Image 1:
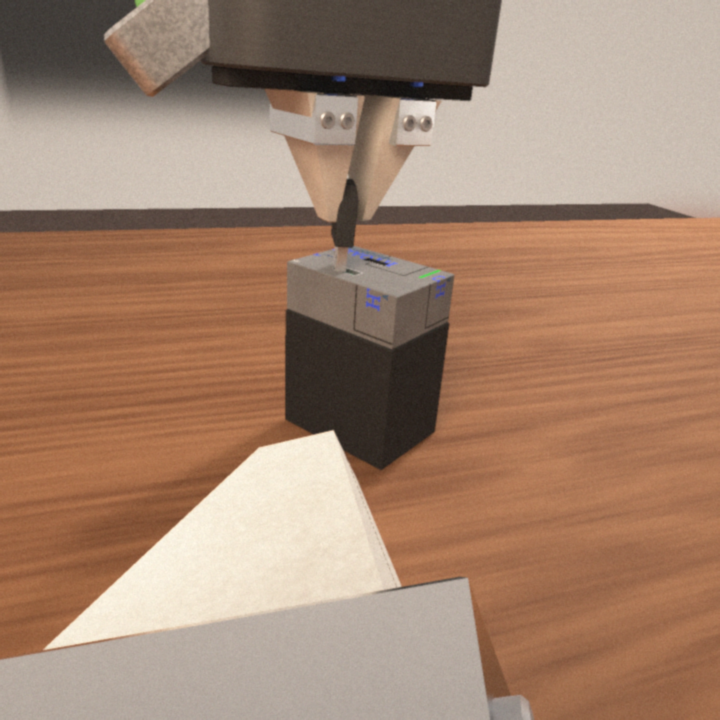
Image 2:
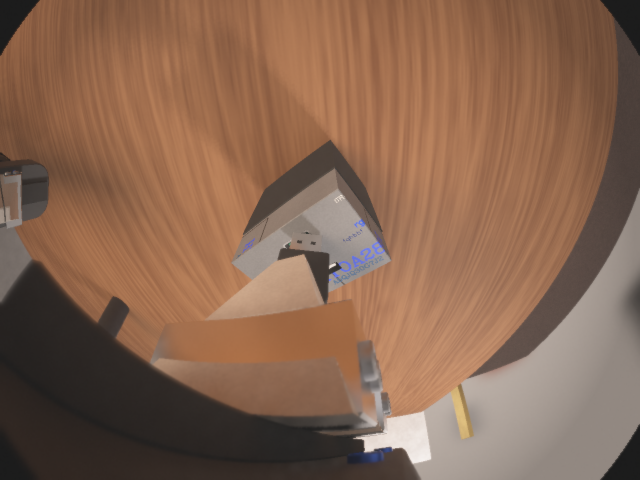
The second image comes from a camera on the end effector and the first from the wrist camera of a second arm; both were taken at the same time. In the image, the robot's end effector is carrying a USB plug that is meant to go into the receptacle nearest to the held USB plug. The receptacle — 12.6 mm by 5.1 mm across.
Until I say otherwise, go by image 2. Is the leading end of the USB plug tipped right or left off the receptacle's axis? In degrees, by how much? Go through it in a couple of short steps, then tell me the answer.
Leading end at [307, 237]
10 mm back along its center line: [304, 254]
If it were straight, that would be at [306, 253]
The difference has a component of 1.1 px left
At about 2.65 px/mm, that's 1.1 / 2.65 = 0.4 mm
Its tail end leans asin(0.4 / 10) = 2° that way, so its leading end points right
Answer: right, 2°

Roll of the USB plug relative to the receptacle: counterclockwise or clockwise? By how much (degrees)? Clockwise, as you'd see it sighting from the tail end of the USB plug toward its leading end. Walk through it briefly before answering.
Across its leading end, its midline runs from [293, 236] to [322, 239]
Matched to the receptacle, that would run from [296, 244] to [319, 231]
So it's rolled about 43° clockwise
Answer: clockwise, 43°

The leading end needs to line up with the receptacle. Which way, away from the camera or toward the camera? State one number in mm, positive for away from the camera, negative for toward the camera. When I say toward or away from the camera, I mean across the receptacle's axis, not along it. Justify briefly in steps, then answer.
Image 2: leading end at [307, 237], receptacle at [299, 242]
Image 1: leading end at [339, 267], receptacle at [347, 270]
Let g be the gap along the axis, d the offset away from image 2's camera, and s the offset to the right in image 2
s ≈ 3.2 mm
In image 2 it looks -2.3 mm out along the axis: 0.61 g + 0.79 d - 0.02 s = -2.3
In image 1 it looks 1.4 mm out along the axis: 0.95 g + 0.03 d + 0.3 s = 1.4
Solving: g = 0.6 mm, d = -3.3 mm
Answer: 3.3

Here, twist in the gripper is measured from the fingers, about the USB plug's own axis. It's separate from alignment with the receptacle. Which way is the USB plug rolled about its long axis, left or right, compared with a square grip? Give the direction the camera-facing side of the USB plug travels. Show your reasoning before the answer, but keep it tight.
Across its leading end, its midline runs from [293, 236] to [322, 239]
Square in the fingers, that would run from [294, 240] to [321, 234]
So it's rolled about 23° right
Answer: right

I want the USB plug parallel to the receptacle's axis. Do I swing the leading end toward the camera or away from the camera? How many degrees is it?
away, 3°

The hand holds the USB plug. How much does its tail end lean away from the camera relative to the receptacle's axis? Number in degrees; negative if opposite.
3

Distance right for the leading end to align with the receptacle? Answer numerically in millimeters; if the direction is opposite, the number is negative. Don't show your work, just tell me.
-3.2

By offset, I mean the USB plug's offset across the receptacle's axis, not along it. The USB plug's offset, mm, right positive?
3.2 mm
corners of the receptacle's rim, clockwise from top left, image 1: [332, 268], [340, 266], [361, 273], [354, 275]
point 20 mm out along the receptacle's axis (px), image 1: [349, 225]
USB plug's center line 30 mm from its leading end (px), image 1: [345, 199]
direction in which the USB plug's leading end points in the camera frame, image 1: [-0.11, 0.88, 0.47]
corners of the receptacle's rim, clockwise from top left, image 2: [284, 245], [306, 231], [314, 239], [292, 253]
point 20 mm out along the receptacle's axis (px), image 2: [294, 276]
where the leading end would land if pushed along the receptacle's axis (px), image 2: [307, 237]
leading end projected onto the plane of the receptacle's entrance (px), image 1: [339, 268]
